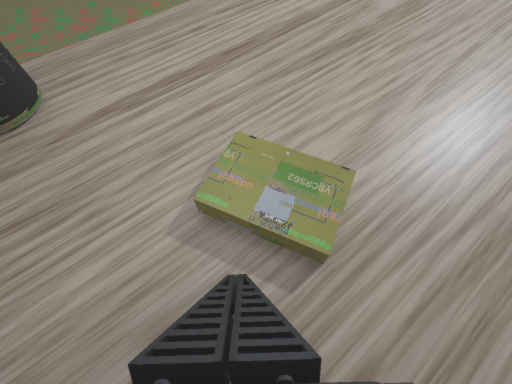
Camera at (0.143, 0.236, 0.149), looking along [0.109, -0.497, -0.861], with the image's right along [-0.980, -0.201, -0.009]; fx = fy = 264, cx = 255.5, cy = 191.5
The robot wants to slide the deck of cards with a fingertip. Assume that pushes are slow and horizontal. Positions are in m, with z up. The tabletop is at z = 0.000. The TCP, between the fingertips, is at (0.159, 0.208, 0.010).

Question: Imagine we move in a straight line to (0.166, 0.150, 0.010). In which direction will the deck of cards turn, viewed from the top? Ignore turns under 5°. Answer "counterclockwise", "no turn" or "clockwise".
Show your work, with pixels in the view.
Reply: The push goes from (237, 279) to (249, 183).
In the view, it goes mostly up.
The center of mass is at (276, 191).
The push's line passes left of the center of mass.
Pushing up, left of the center of mass, turns it clockwise.
Answer: clockwise

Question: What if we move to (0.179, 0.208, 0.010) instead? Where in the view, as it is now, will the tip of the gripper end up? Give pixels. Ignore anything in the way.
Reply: (201, 271)

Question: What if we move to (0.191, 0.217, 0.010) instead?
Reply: (172, 285)
